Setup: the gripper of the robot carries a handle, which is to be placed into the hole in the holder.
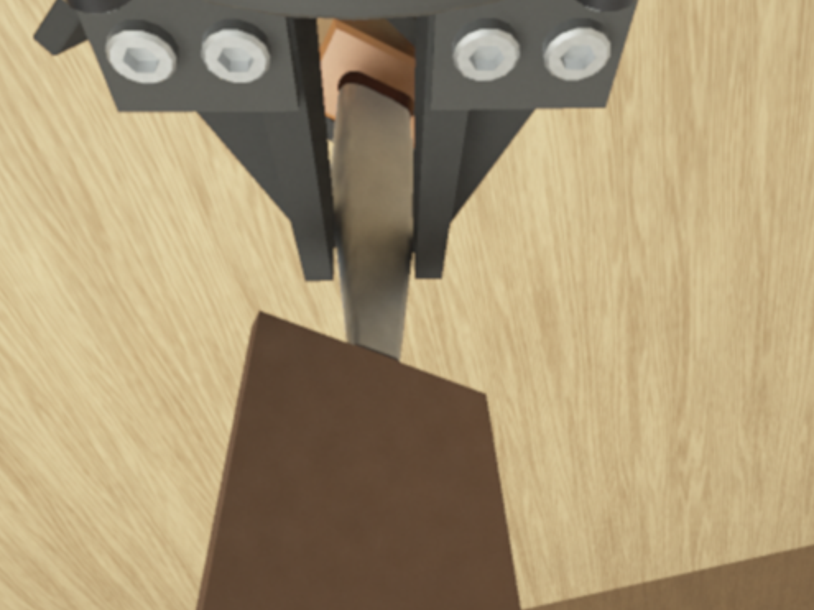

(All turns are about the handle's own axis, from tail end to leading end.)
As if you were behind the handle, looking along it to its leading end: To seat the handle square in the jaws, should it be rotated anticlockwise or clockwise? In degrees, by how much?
Anticlockwise, 27 deg

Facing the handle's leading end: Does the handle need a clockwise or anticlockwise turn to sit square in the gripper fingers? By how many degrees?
Clockwise, 27 deg
